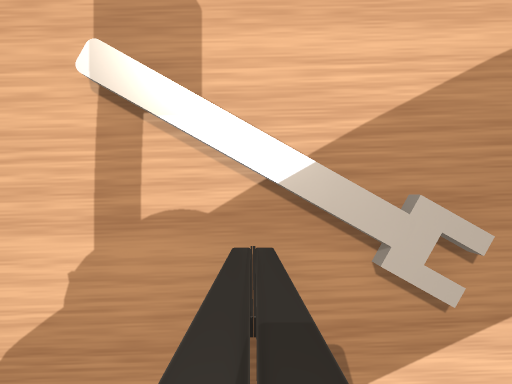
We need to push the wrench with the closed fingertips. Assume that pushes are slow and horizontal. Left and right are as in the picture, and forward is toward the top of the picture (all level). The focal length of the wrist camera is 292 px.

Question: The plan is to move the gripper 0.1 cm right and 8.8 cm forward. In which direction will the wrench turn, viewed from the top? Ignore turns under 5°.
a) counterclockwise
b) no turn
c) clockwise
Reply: c

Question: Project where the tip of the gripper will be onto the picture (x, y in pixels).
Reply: (255, 45)

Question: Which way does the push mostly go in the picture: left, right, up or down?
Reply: up

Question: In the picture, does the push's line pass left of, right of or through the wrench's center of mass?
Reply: Left of it
